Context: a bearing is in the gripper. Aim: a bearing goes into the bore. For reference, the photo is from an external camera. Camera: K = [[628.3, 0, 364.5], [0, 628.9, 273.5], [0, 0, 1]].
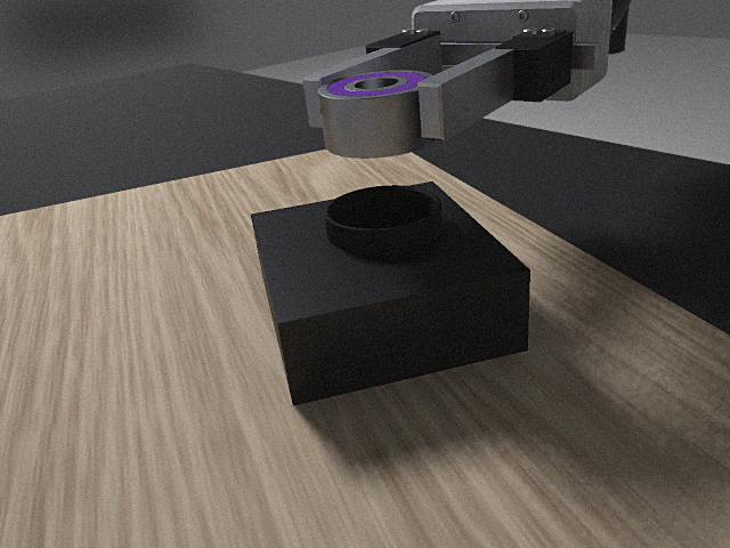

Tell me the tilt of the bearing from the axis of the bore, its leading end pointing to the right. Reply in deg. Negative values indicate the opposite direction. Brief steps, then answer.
Leading end at (381, 139)
20 mm back along its center line: (376, 86)
If it were straight, that would be at (377, 85)
The difference has a component of 0.6 px to the left
At about 2.74 px/mm, that's 0.6 / 2.74 = 0.2 mm
Its rear end leans asin(0.2 / 20) = 1° that way, so its leading end points to the right
So: 1

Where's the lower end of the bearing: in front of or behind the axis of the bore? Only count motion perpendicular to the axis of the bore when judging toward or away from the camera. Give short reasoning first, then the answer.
Leading end at (381, 139), bore at (382, 205)
Gap along the axis ≈ 29.3 mm
Pushed straight in, it lands at (387, 210)
Its miss has a component of 5.4 px toward the viewer
Scale that way ≈ 0.93 px/mm
Offset = 5.4 / 0.93 = 5.8 mm
So: In front

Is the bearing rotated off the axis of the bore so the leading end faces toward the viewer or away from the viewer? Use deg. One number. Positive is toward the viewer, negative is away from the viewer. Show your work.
Leading end at (381, 139)
20 mm back along its center line: (376, 86)
If it were straight, that would be at (377, 85)
The difference has a component of 0.2 px toward the viewer
At about 0.56 px/mm, that's 0.2 / 0.56 = 0.4 mm
Its rear end leans asin(0.4 / 20) = 1° that way, so its leading end points away from the viewer
So: -1

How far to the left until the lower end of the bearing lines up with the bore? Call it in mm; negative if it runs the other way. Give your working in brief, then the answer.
Leading end at (381, 139), bore at (382, 205)
Gap along the axis ≈ 29.3 mm
Pushed straight in, it lands at (387, 210)
Its miss has a component of 4.9 px to the right
Scale that way ≈ 2.46 px/mm
Offset = 4.9 / 2.46 = 2.0 mm
So: 2.0

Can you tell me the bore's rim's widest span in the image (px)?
106 px

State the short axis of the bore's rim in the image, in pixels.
40 px

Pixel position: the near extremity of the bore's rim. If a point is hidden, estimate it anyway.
(383, 227)

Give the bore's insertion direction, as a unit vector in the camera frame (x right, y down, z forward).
[0.09, 0.88, 0.47]

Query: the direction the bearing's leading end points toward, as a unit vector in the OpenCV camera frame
[0.11, 0.87, 0.48]

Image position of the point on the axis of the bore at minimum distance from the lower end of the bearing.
(376, 135)
